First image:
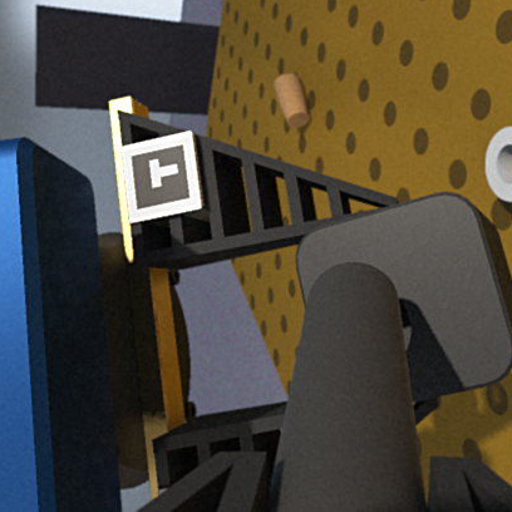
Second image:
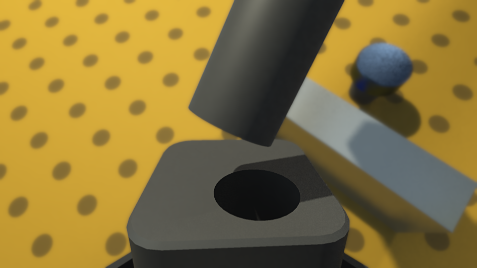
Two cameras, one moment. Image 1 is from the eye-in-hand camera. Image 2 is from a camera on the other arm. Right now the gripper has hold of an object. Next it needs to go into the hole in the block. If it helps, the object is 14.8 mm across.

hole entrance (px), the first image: (369, 328)
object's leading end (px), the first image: (353, 304)
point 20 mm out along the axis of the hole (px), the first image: (334, 341)
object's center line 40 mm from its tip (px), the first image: (347, 484)
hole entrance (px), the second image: (256, 190)
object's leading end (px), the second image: (230, 125)
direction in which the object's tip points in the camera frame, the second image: [-0.43, 0.89, 0.16]
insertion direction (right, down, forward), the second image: [-0.01, 0.93, 0.37]
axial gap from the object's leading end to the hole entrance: 12 mm
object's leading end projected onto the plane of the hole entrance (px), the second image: (230, 186)
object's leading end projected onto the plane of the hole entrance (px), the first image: (371, 300)
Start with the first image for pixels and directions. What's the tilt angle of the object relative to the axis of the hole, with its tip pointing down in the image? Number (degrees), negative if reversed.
-26
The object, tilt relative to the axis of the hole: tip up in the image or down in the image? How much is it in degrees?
up, 26°
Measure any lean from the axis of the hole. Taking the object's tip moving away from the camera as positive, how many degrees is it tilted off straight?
9°
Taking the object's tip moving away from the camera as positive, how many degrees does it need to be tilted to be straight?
-9°
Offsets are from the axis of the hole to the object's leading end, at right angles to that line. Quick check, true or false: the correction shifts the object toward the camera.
False
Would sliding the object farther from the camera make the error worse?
No
